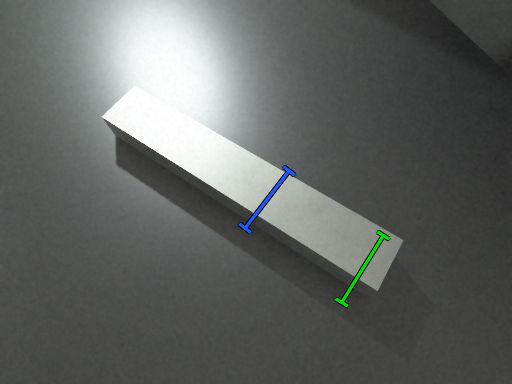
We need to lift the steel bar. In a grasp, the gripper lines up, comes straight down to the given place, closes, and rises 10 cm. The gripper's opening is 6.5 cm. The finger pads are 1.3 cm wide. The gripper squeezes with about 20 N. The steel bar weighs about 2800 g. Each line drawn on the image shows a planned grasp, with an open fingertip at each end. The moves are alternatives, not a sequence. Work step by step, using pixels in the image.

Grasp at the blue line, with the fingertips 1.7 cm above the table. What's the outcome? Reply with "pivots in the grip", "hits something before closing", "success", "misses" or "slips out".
Open fingertips: (245, 228) and (289, 170)
Way in: clear.
The fingers overlap it by 1.3 cm from their tips.
Width at the pads: 4.4 cm
Once gripped, the pads press on it head-on.
Weight: about 2800 g
Center of mass: (237, 179), 3.2 cm horizontally from the middle of where it's gripped
That's more twist than the pads can resist.
Answer: pivots in the grip

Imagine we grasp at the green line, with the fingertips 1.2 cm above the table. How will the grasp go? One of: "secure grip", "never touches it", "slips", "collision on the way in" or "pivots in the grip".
Open fingertips: (341, 302) and (383, 235)
Way in: clear.
The fingers overlap it by 1.7 cm from their tips.
Width at the pads: 4.4 cm
Once gripped, the pads press on it head-on.
Weight: about 2800 g
Center of mass: (237, 179), 12.6 cm horizontally from the middle of where it's gripped
That's more twist than the pads can resist.
Answer: pivots in the grip
